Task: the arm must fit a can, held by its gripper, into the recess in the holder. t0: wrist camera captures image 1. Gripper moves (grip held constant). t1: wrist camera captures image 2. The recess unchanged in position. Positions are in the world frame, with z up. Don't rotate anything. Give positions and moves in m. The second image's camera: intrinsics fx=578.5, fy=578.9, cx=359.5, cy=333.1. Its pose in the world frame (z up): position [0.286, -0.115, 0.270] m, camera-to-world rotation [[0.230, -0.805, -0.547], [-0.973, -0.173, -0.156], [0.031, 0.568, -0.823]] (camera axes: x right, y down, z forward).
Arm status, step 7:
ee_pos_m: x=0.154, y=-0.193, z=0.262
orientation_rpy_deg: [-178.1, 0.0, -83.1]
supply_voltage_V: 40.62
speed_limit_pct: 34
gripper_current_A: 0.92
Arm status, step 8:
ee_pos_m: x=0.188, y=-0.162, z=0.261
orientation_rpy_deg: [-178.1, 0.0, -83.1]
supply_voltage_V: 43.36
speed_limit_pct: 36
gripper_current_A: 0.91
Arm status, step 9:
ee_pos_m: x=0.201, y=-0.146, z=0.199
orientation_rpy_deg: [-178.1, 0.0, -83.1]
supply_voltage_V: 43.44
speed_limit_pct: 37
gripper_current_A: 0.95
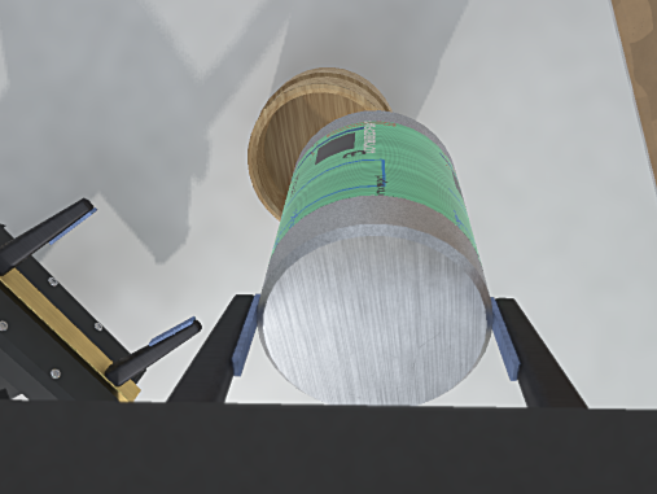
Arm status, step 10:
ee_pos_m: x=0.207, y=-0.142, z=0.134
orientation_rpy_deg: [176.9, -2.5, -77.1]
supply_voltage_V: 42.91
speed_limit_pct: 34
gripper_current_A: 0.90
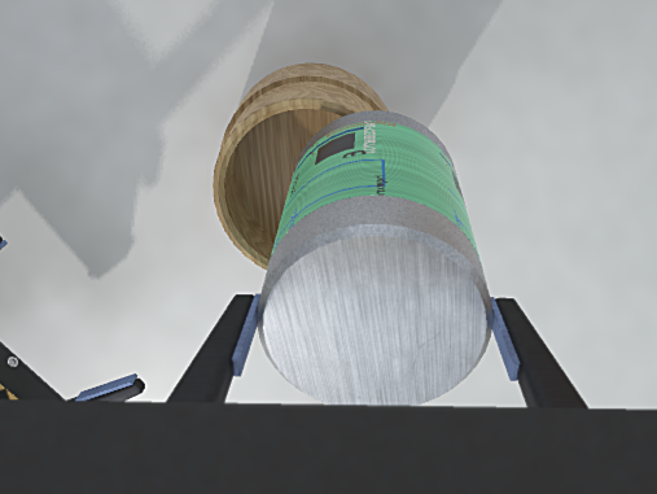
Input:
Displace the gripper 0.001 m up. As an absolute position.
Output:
x=0.207, y=-0.142, z=0.135
